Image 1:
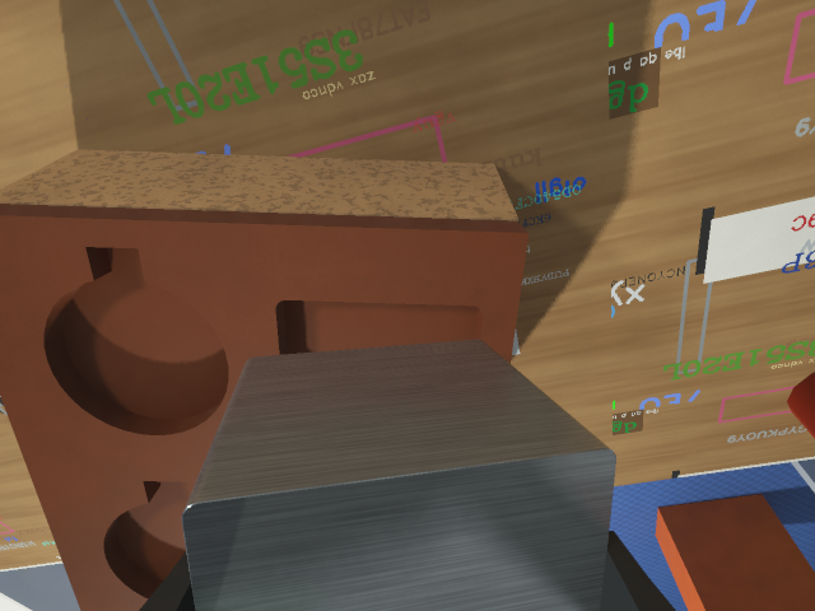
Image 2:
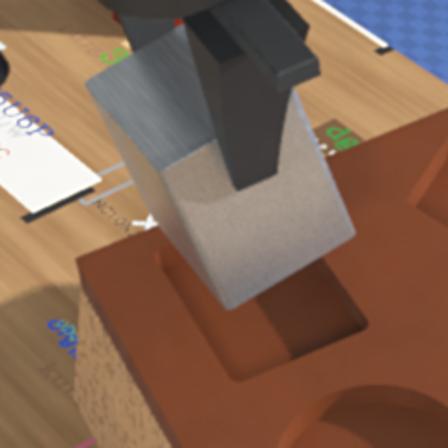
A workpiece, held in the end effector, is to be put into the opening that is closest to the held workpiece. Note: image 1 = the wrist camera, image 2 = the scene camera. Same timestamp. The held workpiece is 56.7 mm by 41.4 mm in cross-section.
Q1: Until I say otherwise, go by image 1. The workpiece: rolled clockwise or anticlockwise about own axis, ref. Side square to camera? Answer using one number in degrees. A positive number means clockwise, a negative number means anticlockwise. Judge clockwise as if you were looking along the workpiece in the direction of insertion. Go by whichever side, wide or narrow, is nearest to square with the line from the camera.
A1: +11
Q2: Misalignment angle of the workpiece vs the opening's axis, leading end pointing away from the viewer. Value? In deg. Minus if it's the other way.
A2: +11
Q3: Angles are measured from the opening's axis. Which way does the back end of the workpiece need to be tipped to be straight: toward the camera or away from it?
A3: The back end needs to be tipped away from the camera.
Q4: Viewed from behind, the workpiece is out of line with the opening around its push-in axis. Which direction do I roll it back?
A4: Clockwise
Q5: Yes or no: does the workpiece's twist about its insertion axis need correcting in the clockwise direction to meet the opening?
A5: Yes
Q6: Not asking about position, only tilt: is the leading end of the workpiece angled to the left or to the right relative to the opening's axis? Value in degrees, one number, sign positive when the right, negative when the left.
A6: -10
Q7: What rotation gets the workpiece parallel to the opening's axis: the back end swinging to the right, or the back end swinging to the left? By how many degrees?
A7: 10° left
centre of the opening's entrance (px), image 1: [379, 369]
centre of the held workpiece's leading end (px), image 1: [374, 428]
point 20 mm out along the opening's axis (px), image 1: [374, 410]
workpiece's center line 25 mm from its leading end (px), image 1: [390, 490]
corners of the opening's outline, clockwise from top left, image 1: [274, 299], [483, 306], [470, 431], [285, 426]
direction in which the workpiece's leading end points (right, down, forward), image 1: [-0.19, -0.23, 0.95]
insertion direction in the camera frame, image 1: [0.00, -0.39, 0.92]
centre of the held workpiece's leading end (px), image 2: [249, 223]
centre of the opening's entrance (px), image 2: [258, 288]
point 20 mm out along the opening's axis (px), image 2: [251, 241]
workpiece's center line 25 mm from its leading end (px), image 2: [218, 158]
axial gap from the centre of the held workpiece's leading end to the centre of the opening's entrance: 26.9 mm
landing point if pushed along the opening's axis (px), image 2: [258, 287]
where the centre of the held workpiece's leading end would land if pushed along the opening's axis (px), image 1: [380, 370]
